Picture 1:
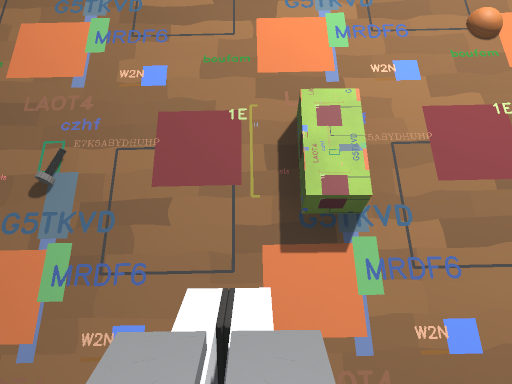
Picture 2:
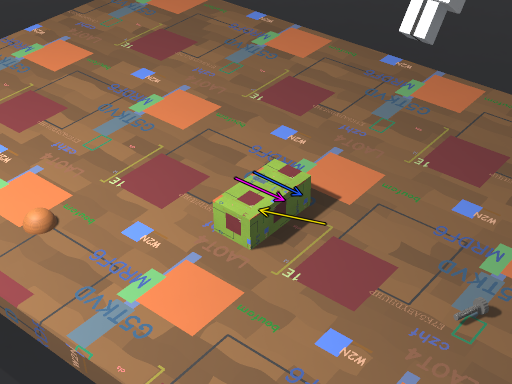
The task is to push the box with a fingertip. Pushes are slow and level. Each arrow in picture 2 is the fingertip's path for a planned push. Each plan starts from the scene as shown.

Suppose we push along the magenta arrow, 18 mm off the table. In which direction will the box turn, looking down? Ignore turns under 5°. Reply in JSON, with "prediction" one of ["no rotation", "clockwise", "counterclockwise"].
{"prediction": "clockwise"}

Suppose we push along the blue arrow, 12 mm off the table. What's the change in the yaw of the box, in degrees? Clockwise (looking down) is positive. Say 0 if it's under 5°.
44
